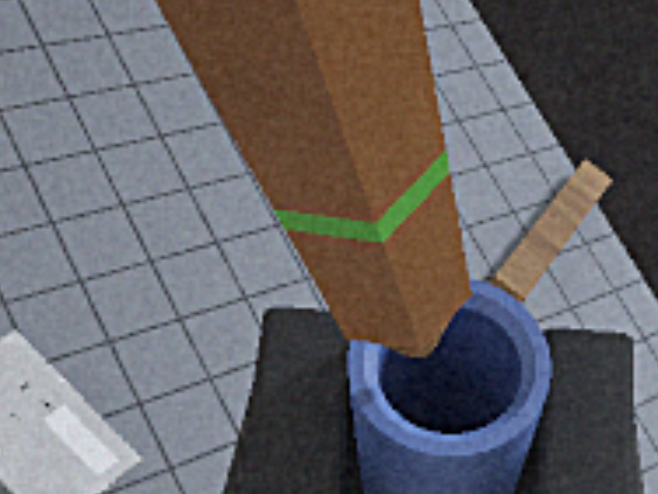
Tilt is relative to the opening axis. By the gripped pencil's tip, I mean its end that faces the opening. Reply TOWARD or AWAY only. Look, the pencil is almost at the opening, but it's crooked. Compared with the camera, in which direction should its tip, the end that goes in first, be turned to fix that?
TOWARD

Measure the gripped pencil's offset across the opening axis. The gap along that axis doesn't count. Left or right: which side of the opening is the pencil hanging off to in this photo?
left

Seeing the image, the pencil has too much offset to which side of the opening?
The left

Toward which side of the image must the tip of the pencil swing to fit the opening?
Left
